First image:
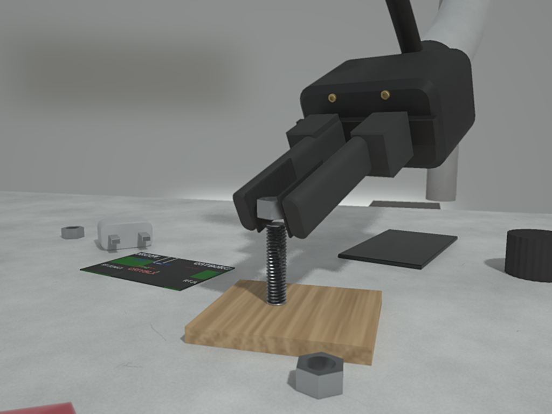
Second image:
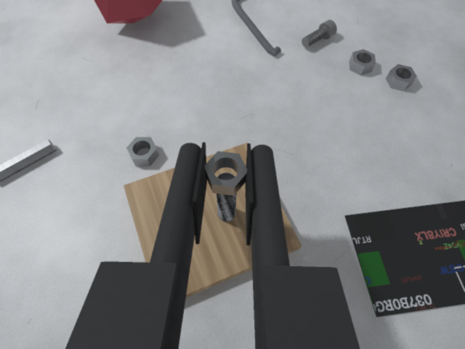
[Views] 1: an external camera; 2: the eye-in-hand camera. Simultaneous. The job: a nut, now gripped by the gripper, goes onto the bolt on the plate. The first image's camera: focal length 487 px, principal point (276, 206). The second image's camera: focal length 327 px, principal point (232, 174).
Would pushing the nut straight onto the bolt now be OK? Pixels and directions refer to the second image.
Yes. It's lined up and straight, so slide it straight on.
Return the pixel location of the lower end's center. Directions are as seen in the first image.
(276, 216)
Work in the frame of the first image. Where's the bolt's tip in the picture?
(276, 223)
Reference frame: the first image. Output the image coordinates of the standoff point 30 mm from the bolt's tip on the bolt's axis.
(276, 159)
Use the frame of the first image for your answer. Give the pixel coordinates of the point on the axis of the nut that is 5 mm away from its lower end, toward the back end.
(276, 206)
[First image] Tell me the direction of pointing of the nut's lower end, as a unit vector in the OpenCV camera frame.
[0.00, 0.99, 0.15]
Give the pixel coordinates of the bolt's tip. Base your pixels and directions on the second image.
(226, 181)
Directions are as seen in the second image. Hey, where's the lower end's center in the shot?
(226, 178)
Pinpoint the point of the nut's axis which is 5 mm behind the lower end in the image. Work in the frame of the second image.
(225, 172)
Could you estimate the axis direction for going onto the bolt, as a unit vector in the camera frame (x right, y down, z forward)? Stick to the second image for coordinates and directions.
[-0.01, 0.47, 0.88]
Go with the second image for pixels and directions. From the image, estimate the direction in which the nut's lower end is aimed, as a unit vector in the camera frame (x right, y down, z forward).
[-0.01, 0.48, 0.88]
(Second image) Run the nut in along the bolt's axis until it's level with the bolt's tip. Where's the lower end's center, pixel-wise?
(226, 181)
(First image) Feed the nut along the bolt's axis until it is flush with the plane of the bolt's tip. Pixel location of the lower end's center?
(276, 223)
